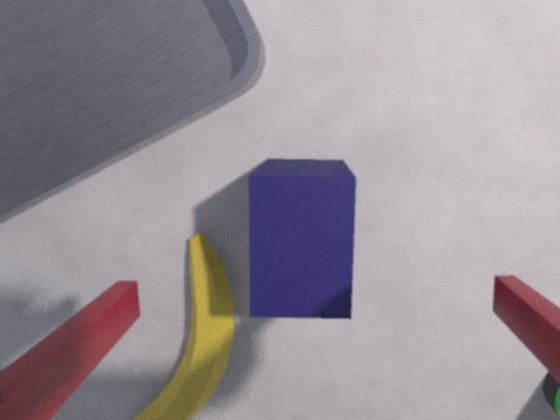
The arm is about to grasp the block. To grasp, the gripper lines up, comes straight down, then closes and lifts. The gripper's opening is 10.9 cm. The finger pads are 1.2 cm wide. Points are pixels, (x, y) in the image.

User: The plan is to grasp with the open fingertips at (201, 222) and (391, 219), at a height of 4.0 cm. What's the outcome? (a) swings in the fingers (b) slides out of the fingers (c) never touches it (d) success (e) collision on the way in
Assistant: d
